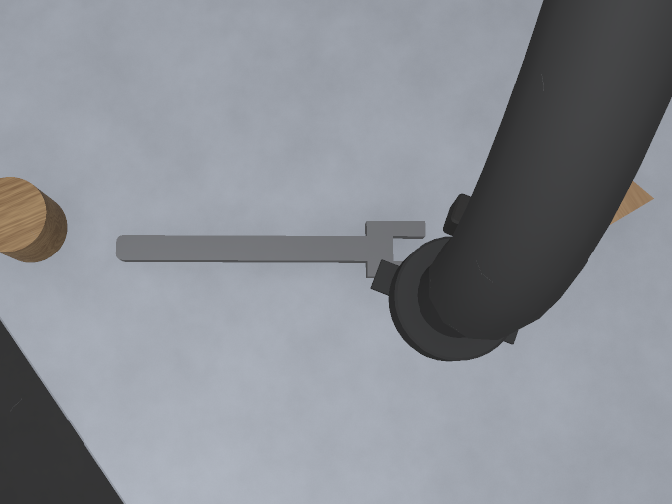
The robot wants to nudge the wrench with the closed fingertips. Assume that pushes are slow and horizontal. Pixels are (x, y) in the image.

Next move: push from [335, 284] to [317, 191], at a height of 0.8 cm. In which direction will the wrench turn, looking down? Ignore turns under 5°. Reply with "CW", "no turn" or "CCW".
CCW
